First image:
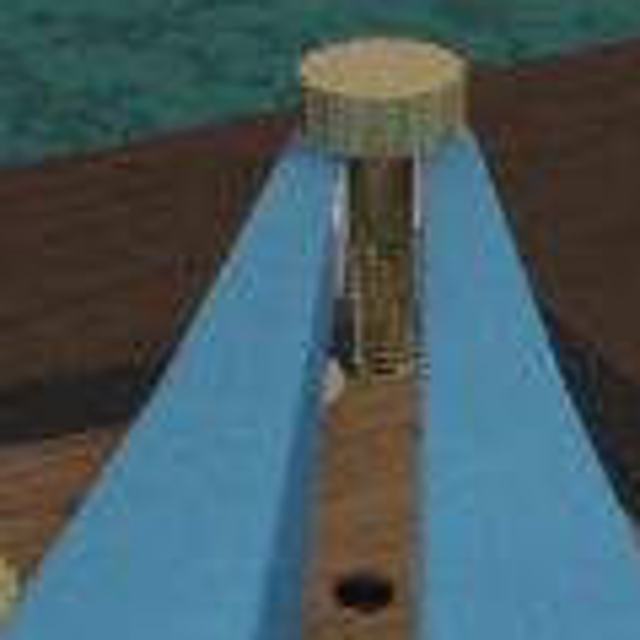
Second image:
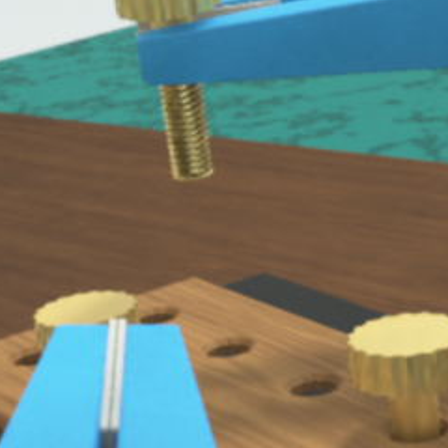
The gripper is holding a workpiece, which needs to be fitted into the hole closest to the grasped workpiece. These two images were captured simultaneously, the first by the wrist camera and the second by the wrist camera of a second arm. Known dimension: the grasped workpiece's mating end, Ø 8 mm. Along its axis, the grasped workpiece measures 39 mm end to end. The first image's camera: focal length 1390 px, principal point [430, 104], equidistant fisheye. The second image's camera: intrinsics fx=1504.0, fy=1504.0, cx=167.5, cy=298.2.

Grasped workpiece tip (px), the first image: [385, 362]
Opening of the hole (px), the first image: [363, 584]
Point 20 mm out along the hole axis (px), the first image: [374, 470]
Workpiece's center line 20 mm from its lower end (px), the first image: [383, 219]
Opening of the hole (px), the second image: [227, 347]
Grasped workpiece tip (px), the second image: [193, 174]
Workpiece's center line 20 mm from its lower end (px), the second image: [178, 72]
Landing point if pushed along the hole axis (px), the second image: [218, 348]
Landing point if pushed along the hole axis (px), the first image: [364, 575]
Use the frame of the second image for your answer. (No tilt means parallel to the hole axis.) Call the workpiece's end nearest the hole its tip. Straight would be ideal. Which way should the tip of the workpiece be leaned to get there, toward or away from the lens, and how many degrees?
Toward the lens, 6°
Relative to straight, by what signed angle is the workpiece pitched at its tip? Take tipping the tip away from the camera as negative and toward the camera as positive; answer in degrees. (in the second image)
-6°
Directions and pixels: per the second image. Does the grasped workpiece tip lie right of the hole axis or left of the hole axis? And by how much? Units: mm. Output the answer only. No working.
1.9 mm left
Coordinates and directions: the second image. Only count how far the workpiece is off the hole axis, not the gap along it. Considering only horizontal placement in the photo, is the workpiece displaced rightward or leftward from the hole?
It's displaced leftward.
